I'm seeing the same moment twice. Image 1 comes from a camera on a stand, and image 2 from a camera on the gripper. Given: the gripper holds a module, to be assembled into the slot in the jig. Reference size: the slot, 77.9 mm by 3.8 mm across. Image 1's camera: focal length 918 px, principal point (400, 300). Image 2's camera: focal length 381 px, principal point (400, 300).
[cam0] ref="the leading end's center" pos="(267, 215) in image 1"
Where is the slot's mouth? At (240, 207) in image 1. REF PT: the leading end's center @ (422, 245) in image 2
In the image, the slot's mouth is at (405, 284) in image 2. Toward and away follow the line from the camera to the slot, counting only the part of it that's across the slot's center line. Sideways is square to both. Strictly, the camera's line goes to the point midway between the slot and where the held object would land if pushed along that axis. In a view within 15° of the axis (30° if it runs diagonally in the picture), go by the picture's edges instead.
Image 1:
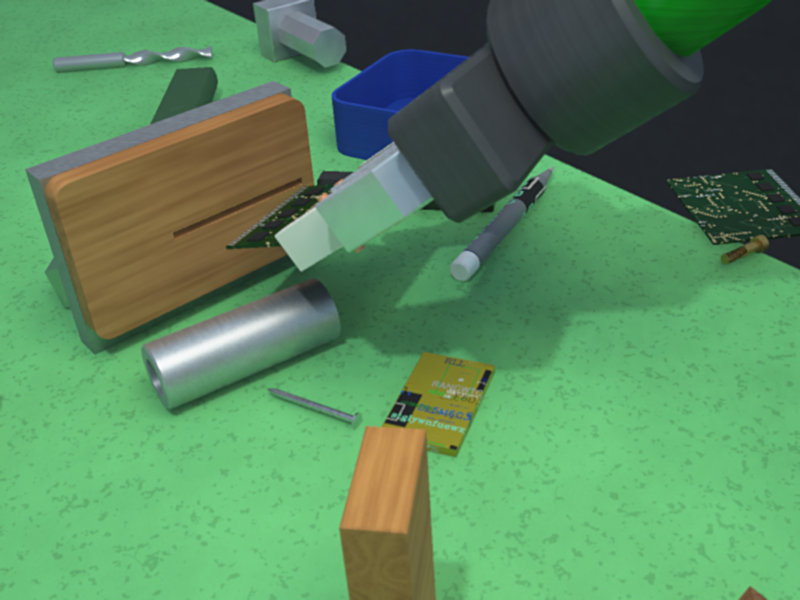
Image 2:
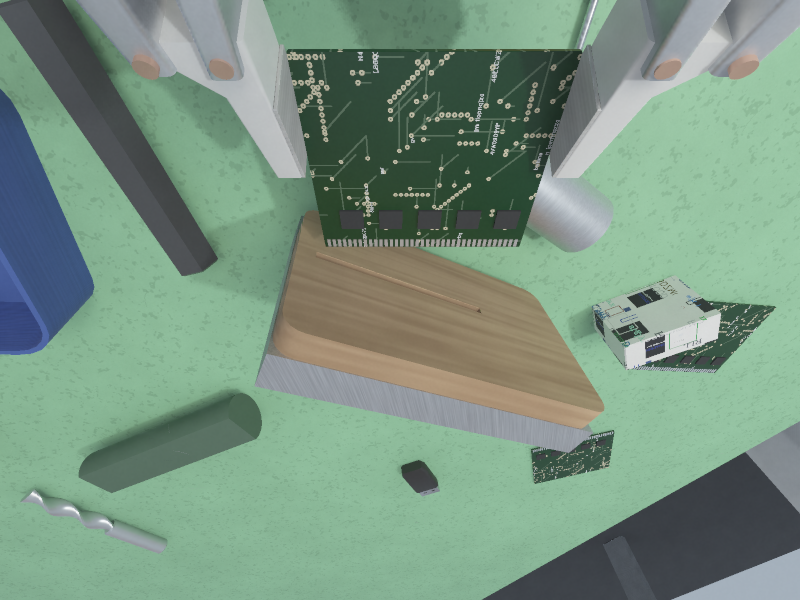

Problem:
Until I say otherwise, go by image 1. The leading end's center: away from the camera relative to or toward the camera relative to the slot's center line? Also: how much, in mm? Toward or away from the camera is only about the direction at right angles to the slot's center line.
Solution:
0 mm
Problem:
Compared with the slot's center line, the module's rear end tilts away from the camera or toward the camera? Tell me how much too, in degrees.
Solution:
away, 8.2 deg
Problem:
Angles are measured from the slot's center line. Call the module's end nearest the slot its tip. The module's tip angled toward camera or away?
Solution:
toward
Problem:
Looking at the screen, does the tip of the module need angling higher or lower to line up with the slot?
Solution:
Higher
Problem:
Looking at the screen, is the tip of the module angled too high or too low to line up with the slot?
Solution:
Too low
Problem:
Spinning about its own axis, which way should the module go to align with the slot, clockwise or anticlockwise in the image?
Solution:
It should go anticlockwise.
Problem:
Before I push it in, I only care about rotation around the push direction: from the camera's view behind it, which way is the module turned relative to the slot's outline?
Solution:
Clockwise
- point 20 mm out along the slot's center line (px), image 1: (262, 220)
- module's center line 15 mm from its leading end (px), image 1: (292, 214)
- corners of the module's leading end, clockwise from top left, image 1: (227, 245), (301, 187), (302, 190), (228, 248)
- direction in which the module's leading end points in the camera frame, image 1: [-0.89, 0.02, 0.46]
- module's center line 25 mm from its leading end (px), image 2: (425, 191)
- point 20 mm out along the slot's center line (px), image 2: (427, 246)
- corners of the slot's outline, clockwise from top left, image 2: (316, 252), (479, 308), (481, 313), (316, 256)
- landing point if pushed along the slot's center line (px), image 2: (399, 285)
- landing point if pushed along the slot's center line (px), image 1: (244, 202)
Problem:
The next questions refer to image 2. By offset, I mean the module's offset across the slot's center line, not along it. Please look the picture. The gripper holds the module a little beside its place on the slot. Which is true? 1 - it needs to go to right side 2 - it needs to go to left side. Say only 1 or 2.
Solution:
1
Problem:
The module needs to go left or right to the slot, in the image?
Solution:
Right
